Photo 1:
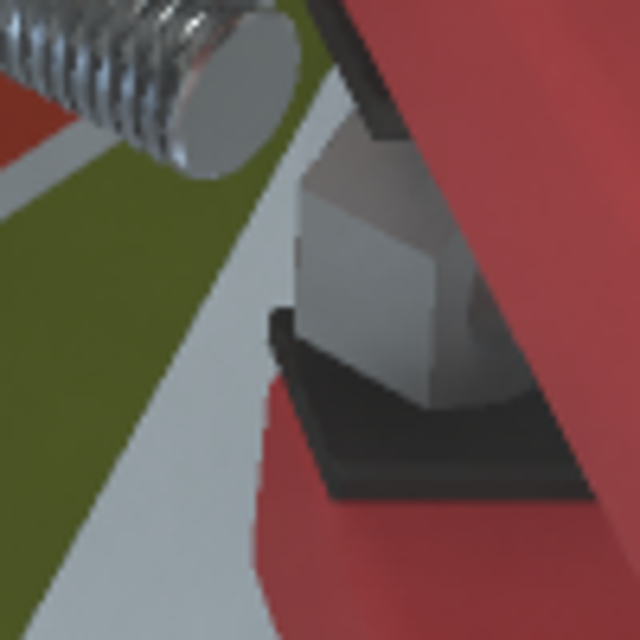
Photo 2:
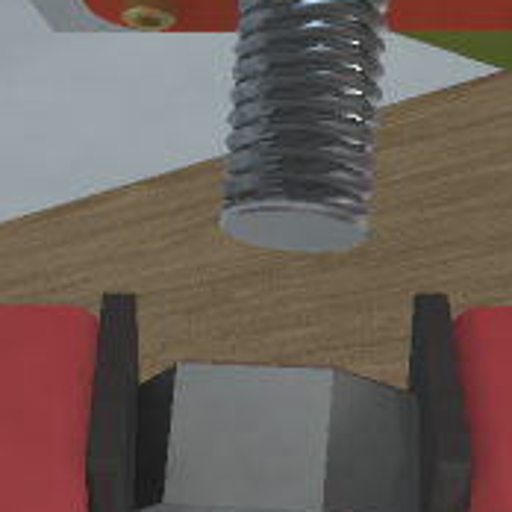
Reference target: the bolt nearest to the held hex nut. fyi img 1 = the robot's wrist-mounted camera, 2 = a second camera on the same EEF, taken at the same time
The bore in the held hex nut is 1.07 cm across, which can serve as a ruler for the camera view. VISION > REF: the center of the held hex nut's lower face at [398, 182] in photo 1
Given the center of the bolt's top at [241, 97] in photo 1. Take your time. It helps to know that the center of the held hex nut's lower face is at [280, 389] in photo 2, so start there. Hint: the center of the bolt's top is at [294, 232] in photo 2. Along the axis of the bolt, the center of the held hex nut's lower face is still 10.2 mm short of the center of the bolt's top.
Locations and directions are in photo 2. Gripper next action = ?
It's lined up and straight, so push it straight on.
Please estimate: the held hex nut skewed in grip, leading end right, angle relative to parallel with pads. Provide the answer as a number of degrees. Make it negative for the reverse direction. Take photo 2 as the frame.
5
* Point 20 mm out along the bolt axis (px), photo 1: [563, 267]
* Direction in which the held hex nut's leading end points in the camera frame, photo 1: [-0.64, -0.40, 0.66]
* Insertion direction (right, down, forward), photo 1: [-0.64, -0.40, 0.66]
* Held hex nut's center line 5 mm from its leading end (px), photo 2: [273, 469]
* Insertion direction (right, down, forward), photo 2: [0.09, -0.96, 0.25]
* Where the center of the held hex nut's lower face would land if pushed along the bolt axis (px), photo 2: [293, 232]
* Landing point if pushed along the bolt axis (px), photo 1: [240, 98]
